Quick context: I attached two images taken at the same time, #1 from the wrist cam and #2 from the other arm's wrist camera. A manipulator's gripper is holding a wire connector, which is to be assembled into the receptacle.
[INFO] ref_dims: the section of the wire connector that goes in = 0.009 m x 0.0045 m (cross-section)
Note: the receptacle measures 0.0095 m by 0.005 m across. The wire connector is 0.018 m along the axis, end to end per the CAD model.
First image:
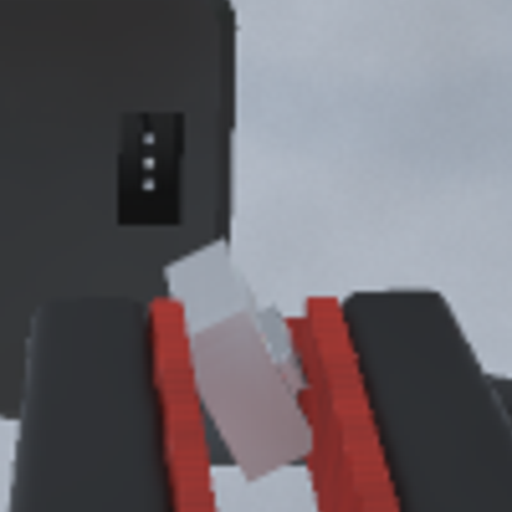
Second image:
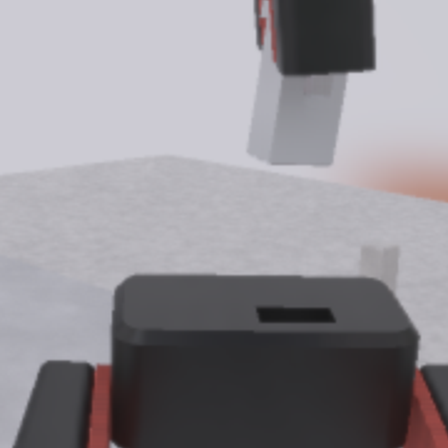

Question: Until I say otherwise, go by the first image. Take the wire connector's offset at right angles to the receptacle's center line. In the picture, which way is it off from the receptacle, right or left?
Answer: right
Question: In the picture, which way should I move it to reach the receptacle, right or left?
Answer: left
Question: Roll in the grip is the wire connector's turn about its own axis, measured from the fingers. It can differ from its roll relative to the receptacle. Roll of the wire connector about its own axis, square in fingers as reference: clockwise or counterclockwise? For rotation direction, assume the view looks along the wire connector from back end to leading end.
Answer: counterclockwise
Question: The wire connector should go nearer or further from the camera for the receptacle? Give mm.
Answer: Nearer, 3.3 mm.
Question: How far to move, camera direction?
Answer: 3.3 mm toward the camera.
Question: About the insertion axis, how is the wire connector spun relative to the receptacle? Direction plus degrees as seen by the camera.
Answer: CCW 28°
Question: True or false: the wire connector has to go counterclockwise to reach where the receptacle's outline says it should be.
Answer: False.
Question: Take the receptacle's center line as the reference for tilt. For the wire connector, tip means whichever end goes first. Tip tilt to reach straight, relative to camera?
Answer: 7° toward the camera.
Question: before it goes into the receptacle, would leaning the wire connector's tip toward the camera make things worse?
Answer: no
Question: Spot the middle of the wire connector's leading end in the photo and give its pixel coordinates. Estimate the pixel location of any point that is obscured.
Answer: (223,306)
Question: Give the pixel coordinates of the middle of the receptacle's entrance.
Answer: (150,169)
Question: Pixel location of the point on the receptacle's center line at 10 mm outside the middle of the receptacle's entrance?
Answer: (161,218)
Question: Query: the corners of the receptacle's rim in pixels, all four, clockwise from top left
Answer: (119,112), (183,111), (181,225), (118,226)
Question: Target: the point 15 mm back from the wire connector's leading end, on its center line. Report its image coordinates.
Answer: (243,382)
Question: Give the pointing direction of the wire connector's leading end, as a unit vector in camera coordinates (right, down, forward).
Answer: [0.02, -0.16, 0.99]
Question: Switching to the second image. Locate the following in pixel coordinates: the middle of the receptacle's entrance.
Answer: (295,314)
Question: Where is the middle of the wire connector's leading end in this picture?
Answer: (289,161)
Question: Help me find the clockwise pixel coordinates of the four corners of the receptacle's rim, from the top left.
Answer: (255,306), (329,307), (336,322), (259,322)
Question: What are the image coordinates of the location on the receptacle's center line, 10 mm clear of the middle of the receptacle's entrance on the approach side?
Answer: (301,236)
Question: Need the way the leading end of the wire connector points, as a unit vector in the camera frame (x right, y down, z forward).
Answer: [-0.14, 0.96, 0.25]
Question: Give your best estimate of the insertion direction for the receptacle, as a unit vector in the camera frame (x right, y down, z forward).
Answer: [-0.02, 0.96, 0.28]
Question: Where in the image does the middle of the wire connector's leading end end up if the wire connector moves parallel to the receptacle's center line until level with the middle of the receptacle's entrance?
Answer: (278,325)
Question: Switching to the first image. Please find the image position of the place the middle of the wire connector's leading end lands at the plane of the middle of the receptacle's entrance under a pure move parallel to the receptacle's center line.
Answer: (195,198)
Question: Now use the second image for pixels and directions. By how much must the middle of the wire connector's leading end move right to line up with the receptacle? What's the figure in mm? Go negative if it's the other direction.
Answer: +1.9
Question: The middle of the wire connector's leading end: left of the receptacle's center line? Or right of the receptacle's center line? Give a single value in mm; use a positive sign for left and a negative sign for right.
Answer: +1.9
